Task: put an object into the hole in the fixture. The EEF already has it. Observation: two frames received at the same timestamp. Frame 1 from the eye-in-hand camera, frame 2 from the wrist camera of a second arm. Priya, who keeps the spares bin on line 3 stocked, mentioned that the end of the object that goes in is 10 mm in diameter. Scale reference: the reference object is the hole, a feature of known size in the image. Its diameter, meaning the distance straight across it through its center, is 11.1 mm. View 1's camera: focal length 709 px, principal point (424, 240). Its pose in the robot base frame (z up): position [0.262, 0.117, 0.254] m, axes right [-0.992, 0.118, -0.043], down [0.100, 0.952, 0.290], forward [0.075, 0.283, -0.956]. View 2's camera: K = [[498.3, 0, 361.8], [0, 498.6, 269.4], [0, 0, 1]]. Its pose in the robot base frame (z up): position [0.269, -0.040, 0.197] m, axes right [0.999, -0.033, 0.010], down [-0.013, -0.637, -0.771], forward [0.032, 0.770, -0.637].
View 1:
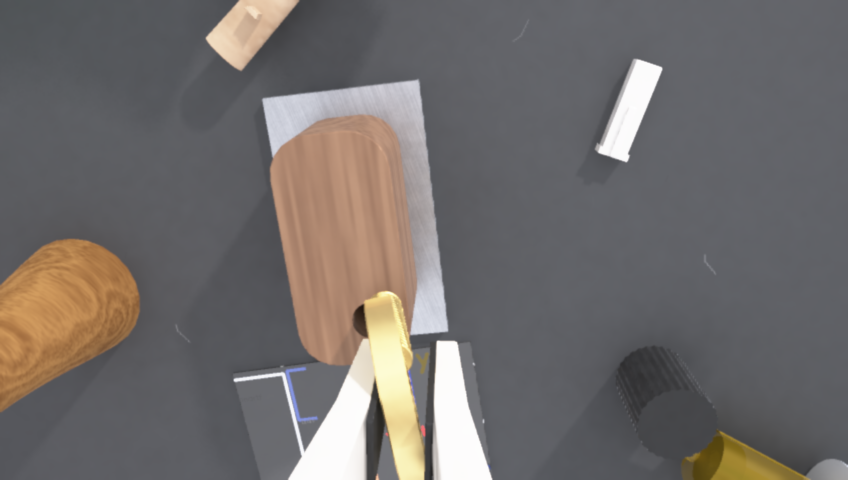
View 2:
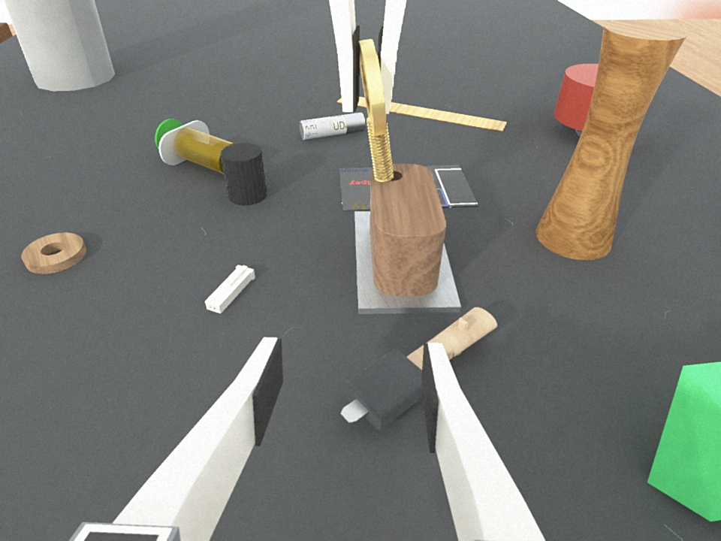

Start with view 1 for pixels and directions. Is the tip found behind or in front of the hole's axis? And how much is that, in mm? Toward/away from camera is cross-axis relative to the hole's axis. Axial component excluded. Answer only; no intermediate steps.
In front, 5.6 mm

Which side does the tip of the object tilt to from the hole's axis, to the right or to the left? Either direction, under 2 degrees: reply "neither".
Left
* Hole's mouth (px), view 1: (371, 320)
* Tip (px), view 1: (384, 306)
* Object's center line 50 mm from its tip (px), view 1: (399, 400)
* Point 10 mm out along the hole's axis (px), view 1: (367, 335)
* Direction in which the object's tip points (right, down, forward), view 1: [-0.12, -0.31, 0.94]
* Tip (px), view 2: (384, 177)
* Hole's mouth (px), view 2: (392, 175)
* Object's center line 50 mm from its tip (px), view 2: (371, 80)
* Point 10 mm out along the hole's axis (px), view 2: (392, 158)
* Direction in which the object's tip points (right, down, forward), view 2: [0.15, 0.79, 0.60]
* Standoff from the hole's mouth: 1.1 mm
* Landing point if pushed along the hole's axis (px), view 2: (384, 179)
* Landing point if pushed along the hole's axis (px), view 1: (384, 305)
